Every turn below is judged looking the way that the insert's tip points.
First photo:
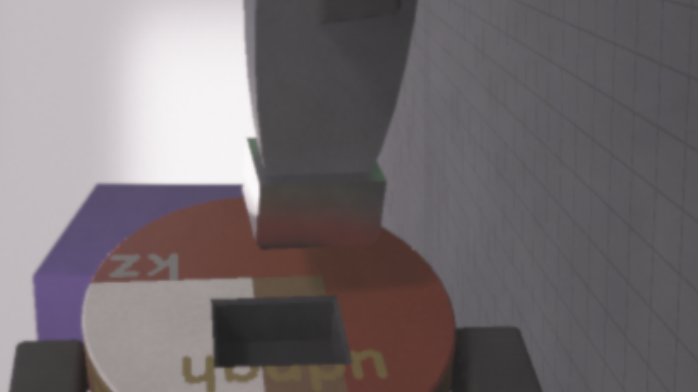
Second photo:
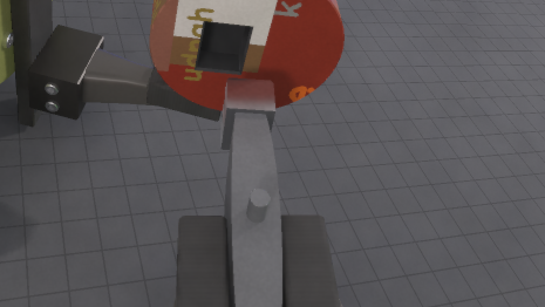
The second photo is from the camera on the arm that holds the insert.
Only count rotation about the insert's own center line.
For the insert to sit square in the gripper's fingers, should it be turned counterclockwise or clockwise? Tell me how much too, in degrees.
4° counterclockwise
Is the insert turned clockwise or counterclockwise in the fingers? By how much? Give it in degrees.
4° clockwise
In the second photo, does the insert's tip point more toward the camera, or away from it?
away
